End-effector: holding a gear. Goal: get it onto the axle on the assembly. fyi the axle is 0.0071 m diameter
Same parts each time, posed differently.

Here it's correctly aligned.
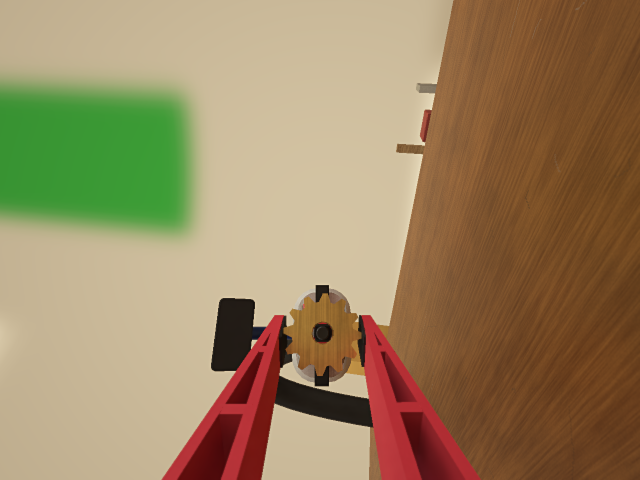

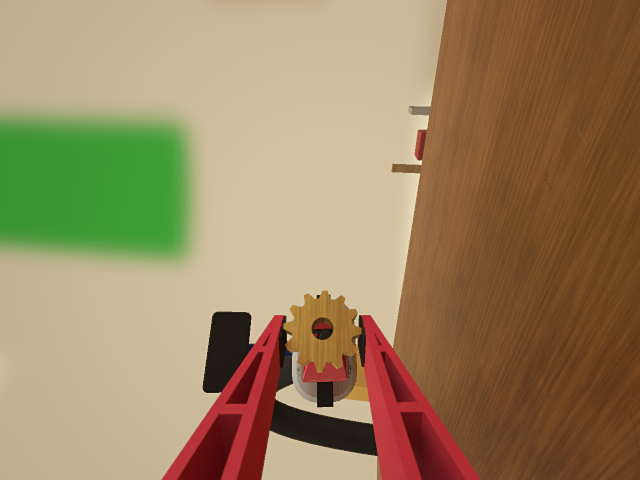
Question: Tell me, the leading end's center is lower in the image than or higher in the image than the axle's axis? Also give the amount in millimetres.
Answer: 2 mm higher

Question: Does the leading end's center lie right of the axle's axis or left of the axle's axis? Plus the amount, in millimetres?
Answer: 2 mm left

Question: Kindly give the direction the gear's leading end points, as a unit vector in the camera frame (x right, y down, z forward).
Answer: [-0.01, 0.44, 0.90]

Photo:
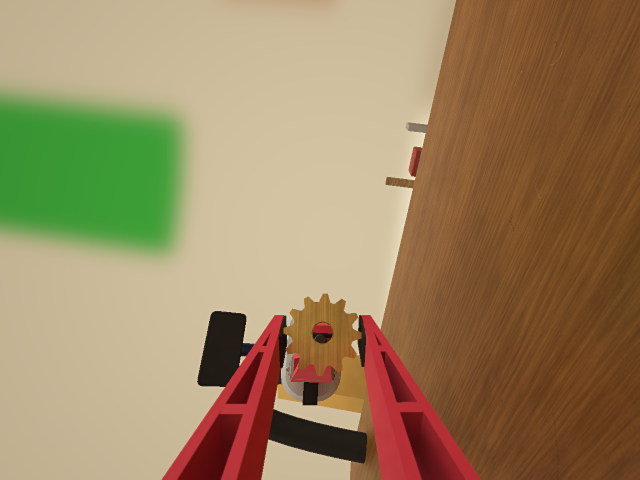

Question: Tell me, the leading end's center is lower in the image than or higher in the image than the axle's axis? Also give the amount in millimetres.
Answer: 2 mm higher

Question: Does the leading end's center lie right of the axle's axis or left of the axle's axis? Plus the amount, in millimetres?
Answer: 0 mm

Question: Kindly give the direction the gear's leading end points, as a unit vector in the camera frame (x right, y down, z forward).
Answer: [-0.03, 0.31, 0.95]
